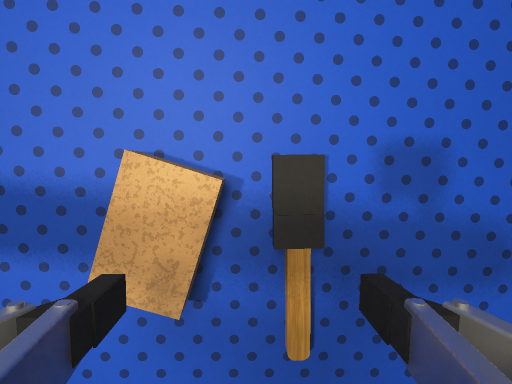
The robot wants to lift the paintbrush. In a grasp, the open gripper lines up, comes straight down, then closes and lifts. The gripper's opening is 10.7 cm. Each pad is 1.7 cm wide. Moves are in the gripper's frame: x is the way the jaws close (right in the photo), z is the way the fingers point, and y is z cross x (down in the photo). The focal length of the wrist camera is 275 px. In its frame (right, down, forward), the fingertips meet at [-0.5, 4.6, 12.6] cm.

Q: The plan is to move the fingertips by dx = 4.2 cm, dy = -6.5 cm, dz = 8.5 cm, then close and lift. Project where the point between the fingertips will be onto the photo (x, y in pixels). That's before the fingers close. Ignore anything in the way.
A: [302, 156]

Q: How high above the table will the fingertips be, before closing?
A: 0.9 cm

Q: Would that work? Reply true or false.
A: true
